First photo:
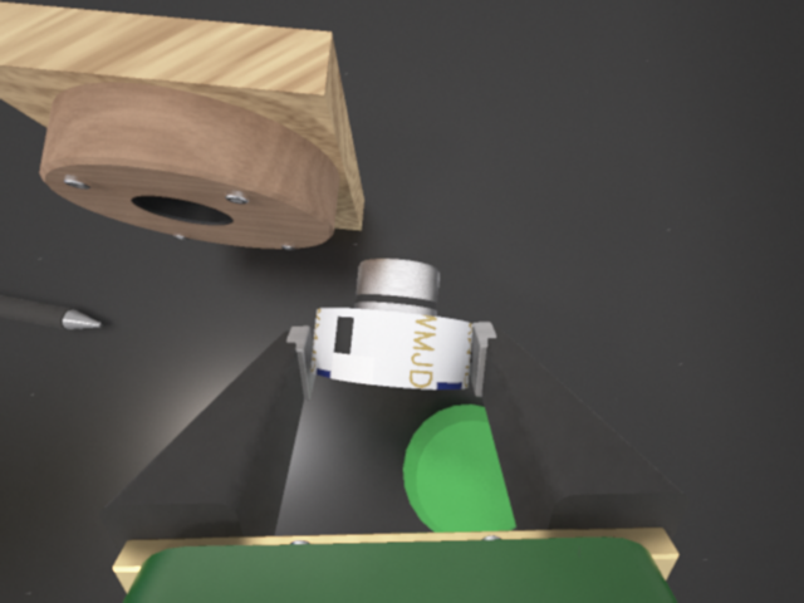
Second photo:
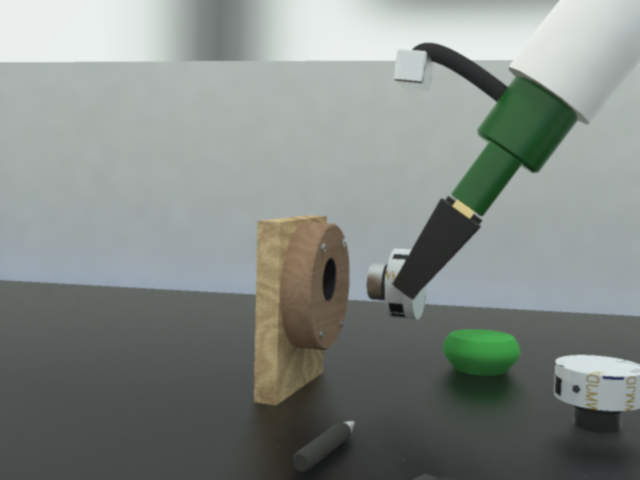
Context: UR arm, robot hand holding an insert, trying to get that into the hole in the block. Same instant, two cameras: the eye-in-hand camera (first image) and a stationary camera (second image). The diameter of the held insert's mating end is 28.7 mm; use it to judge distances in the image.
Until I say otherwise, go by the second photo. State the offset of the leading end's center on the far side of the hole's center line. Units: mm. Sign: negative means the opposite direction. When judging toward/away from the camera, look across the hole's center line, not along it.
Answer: 74.1
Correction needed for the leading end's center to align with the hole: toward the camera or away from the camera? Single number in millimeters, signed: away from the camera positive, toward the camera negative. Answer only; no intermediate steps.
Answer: -74.1
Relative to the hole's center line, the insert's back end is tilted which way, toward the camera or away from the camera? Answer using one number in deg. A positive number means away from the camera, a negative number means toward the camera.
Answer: 0
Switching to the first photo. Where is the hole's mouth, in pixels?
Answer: [184, 212]
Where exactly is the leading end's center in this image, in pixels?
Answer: [399, 267]
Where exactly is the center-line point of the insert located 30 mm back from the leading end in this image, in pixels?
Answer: [391, 352]
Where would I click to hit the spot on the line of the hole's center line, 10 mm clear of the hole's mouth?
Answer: [180, 241]
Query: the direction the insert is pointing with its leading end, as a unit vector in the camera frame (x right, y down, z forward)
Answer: [0.10, -0.99, 0.10]
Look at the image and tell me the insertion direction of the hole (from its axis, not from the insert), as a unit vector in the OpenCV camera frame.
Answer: [0.10, -0.99, 0.10]
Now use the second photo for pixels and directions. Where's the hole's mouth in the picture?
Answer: [329, 279]
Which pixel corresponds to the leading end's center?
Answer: [371, 281]
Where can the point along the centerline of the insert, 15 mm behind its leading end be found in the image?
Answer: [389, 282]
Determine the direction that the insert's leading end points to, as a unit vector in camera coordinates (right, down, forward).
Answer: [-0.94, -0.05, 0.33]
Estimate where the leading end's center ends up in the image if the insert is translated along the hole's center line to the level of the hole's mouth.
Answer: [359, 280]
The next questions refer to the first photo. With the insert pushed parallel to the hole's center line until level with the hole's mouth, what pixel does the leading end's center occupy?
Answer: [402, 239]
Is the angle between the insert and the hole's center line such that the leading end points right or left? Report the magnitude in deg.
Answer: 0°
